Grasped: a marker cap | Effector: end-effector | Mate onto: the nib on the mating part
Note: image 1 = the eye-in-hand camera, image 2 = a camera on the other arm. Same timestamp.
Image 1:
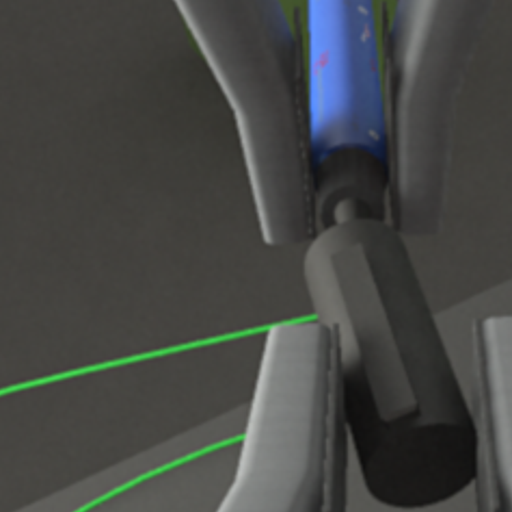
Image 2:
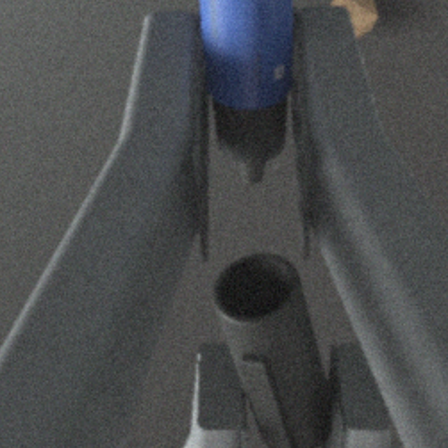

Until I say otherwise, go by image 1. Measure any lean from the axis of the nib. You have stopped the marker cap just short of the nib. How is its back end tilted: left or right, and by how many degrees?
Right, 10°

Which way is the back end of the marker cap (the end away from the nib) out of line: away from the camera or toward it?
Away from the camera

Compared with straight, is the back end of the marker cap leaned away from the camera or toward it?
Away from the camera

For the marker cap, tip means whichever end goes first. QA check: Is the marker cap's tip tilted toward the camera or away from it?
The tip is tilted 4° toward the camera.

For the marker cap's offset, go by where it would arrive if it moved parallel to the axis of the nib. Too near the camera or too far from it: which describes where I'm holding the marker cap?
Too near the camera.

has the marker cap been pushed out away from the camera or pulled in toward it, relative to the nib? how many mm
pulled in toward the camera, 8.3 mm

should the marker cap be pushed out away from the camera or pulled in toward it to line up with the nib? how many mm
pushed out away from the camera, 8.3 mm
